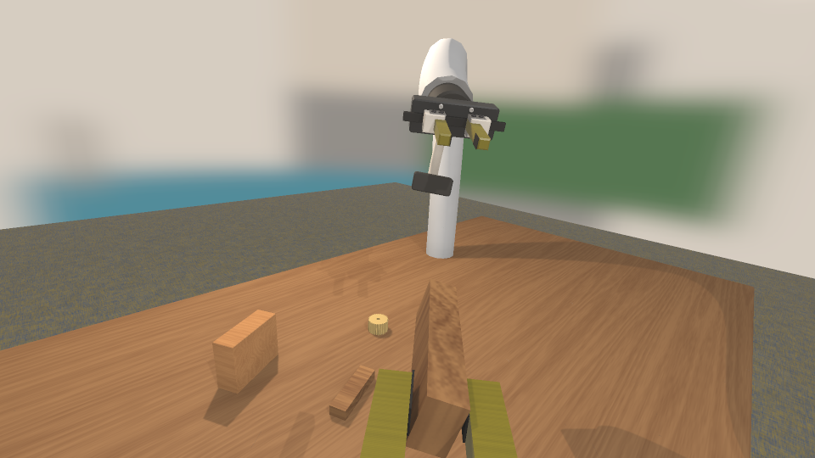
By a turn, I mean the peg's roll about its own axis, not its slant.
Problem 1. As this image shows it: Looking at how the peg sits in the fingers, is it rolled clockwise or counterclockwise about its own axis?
Clockwise

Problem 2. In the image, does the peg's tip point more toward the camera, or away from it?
Away
